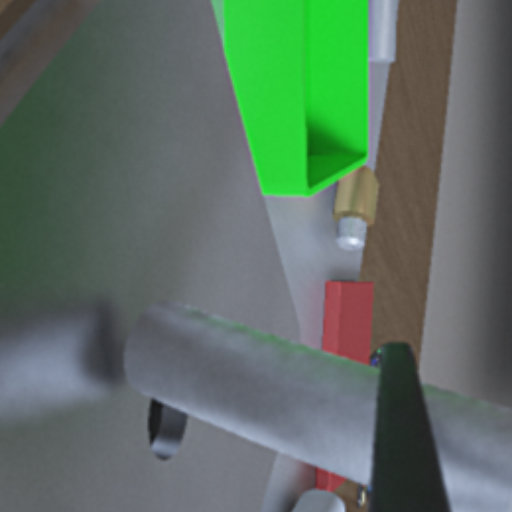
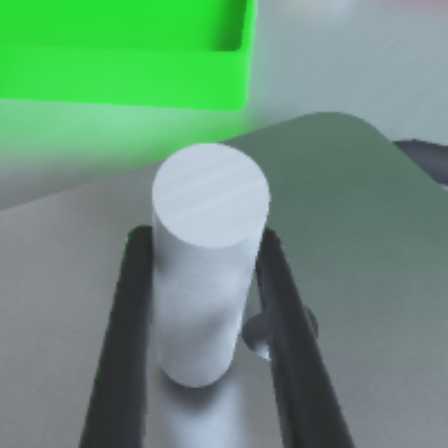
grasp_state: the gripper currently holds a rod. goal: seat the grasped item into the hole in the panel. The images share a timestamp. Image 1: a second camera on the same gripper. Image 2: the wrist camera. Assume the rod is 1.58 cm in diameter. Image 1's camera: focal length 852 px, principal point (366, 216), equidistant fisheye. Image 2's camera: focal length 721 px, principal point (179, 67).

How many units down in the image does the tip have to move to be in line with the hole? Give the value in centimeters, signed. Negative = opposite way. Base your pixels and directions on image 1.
1.1

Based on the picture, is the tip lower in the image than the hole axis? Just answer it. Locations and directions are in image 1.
no

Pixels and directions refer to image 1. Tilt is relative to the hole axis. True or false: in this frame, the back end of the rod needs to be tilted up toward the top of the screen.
True

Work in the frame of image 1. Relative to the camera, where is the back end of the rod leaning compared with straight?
Toward the camera

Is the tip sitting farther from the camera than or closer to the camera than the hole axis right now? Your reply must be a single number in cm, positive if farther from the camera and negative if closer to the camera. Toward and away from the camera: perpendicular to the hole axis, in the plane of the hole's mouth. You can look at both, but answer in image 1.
-1.6

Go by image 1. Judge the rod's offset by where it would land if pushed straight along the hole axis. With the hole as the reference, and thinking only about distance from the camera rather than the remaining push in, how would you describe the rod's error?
Closer to the camera than the target

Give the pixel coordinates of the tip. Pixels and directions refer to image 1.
(158, 347)

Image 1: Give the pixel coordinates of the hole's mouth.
(169, 414)

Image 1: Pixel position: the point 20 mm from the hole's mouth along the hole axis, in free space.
(274, 427)

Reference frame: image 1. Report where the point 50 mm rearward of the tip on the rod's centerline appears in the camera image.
(438, 448)

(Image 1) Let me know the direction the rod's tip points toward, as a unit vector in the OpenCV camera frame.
[-0.86, -0.19, 0.48]

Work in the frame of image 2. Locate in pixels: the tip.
(194, 346)

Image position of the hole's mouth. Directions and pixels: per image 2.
(278, 326)

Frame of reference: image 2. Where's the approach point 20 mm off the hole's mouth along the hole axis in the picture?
(282, 262)

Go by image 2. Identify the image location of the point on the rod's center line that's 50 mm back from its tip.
(206, 237)

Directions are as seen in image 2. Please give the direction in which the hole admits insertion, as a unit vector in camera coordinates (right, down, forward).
[0.04, 0.84, 0.55]

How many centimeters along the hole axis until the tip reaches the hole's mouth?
0.4 cm

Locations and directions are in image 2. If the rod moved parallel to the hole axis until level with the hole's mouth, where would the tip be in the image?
(195, 359)

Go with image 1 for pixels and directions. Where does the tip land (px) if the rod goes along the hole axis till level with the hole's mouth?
(135, 344)
